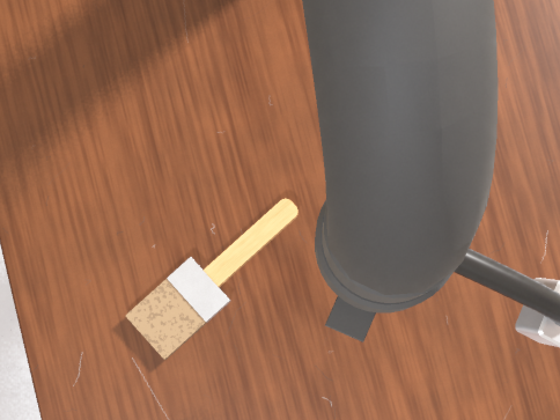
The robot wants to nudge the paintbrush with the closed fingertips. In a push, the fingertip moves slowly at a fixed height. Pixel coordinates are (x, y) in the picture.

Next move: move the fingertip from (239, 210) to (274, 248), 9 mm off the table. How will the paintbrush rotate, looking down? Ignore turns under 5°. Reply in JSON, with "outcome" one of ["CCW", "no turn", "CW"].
{"outcome": "CW"}
